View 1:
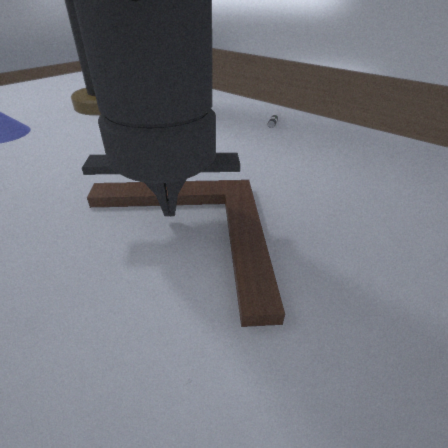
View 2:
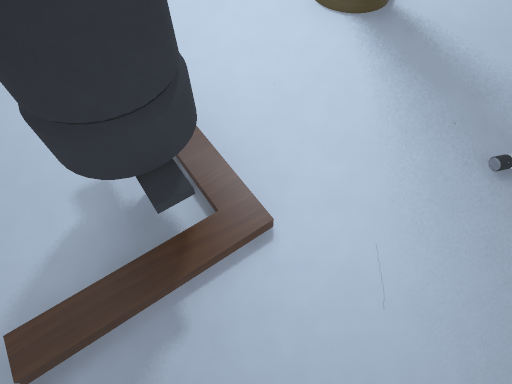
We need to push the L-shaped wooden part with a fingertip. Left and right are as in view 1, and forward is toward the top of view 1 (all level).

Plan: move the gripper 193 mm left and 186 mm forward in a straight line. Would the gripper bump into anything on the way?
Yes
